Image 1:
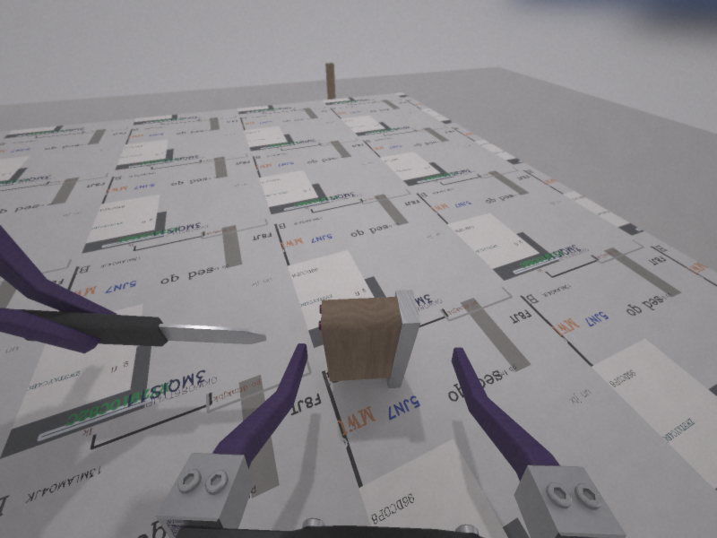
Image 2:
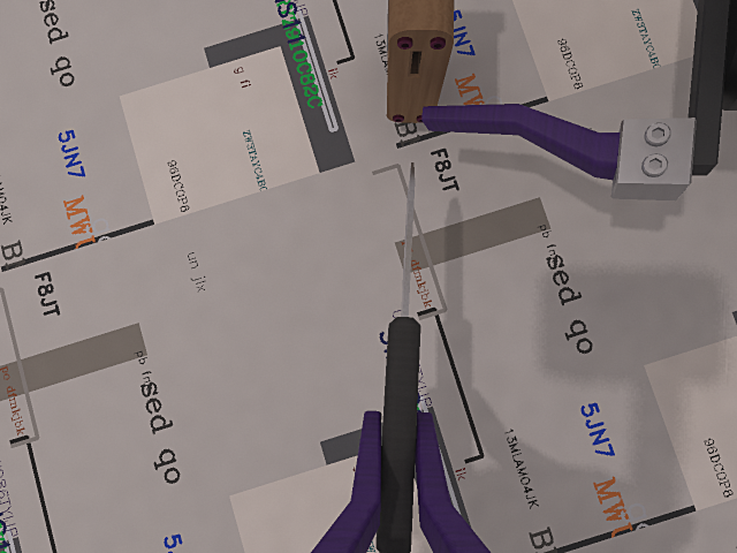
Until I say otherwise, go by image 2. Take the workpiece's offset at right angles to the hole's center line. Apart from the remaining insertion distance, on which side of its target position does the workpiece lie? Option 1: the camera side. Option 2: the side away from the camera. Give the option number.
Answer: 2

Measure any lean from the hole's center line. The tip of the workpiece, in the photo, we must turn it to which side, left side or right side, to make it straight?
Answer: left

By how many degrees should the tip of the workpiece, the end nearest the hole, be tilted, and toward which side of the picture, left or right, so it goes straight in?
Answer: 2° to the left

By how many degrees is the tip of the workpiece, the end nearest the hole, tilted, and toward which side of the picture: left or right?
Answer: 2° to the right

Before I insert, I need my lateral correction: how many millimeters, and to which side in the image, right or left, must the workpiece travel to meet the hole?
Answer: 0.7 mm, right

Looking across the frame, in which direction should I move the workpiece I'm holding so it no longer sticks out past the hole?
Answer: To the right.

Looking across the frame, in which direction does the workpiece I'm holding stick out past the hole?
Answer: To the left.

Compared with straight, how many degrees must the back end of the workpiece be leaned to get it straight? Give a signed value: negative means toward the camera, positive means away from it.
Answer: +8°

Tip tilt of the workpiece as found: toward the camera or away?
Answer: As found, the tip is tilted 8° away from the camera.
